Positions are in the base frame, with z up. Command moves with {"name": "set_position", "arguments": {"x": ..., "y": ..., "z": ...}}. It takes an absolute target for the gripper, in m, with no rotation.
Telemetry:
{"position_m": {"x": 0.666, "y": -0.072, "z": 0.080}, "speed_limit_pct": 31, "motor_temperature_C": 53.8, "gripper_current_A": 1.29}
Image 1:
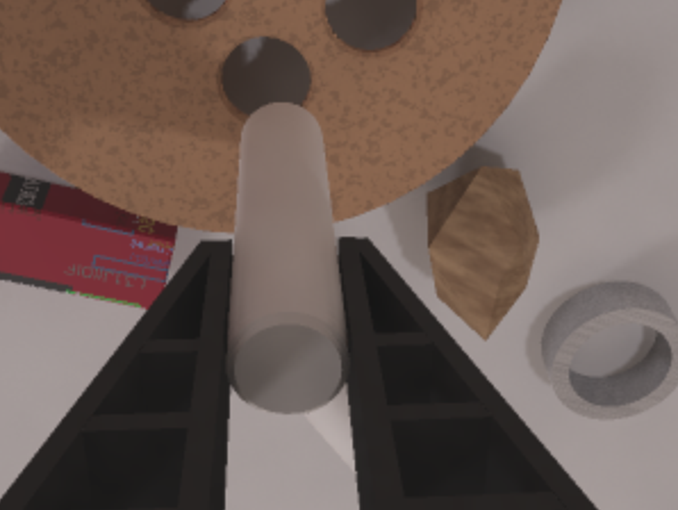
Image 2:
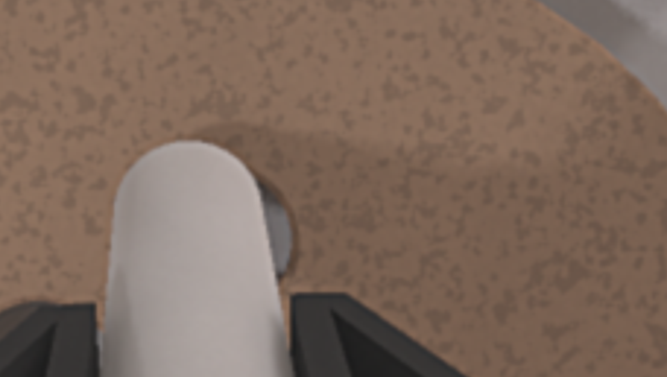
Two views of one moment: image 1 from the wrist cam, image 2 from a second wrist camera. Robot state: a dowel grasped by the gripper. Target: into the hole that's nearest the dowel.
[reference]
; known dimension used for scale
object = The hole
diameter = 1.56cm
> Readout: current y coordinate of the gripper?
-0.072
